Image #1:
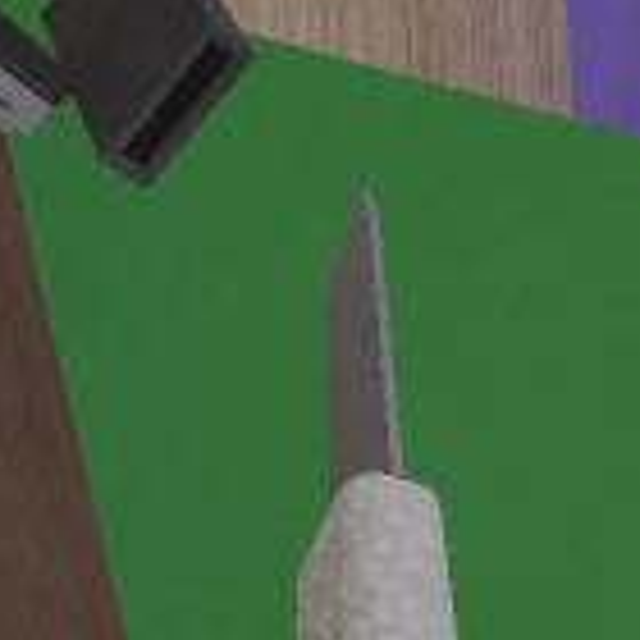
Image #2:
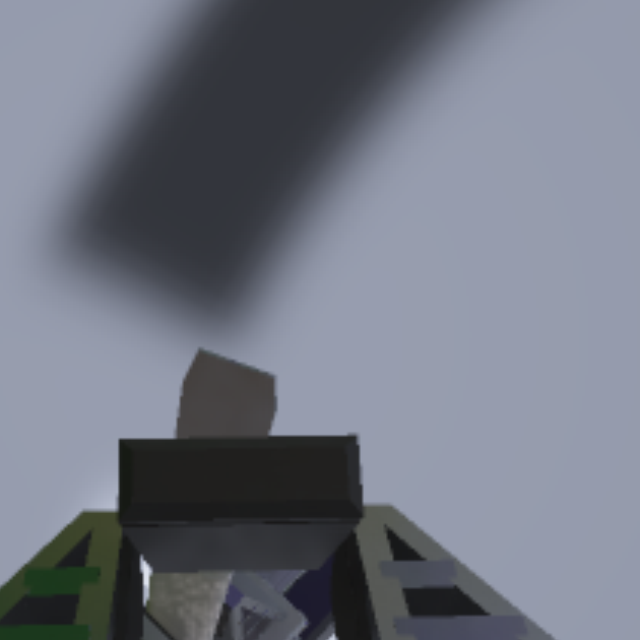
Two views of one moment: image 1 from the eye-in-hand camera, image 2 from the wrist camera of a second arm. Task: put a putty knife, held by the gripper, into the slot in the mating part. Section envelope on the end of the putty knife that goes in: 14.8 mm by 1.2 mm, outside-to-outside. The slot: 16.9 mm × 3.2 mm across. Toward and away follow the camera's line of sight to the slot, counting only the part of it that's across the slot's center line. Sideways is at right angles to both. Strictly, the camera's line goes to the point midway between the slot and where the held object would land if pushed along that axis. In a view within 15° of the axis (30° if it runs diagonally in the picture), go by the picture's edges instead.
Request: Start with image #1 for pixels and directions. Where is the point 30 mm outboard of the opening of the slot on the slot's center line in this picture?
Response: (251, 252)

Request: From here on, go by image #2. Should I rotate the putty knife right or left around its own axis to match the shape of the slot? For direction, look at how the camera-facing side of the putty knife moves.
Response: Right

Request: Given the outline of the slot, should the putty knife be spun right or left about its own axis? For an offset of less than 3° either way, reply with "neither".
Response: Right

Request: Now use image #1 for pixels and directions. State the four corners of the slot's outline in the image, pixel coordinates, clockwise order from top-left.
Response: (212, 44), (234, 60), (144, 170), (122, 157)

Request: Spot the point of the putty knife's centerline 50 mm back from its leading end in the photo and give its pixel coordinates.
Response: (363, 470)

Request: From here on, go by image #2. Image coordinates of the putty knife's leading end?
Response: (236, 363)

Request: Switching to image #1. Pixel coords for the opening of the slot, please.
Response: (177, 109)

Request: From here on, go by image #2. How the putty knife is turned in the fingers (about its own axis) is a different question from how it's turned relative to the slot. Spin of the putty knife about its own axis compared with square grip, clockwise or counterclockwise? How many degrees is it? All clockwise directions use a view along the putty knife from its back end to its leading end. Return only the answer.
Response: Clockwise, 23°

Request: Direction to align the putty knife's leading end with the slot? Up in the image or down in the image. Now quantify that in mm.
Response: Down, 26.0 mm

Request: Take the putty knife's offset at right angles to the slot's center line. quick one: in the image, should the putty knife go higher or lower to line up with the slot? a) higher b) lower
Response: b

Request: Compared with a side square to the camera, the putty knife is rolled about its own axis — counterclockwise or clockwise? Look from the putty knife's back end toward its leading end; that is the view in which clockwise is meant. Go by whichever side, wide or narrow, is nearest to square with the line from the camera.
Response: Counterclockwise

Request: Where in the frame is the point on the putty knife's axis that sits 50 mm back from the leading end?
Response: (201, 522)

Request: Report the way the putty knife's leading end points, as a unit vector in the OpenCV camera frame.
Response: [0.12, -0.63, -0.77]

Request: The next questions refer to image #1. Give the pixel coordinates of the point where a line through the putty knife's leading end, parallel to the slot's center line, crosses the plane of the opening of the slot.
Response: (336, 209)

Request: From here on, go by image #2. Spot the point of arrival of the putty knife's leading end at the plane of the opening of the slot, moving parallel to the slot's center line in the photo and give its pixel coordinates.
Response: (237, 351)

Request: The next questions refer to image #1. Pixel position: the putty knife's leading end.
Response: (348, 229)

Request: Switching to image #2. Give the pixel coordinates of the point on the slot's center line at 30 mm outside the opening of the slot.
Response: (232, 569)

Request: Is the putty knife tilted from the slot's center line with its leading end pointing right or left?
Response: Right

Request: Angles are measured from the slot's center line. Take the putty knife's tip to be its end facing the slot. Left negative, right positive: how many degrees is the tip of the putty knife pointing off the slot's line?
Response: 7°

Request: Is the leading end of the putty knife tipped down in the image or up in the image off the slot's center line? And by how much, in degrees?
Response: Up, 18°

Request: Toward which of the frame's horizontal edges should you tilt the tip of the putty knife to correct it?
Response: Toward the bottom edge

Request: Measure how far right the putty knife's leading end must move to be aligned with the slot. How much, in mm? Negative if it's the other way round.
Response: -0.4

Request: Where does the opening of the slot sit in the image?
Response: (234, 542)
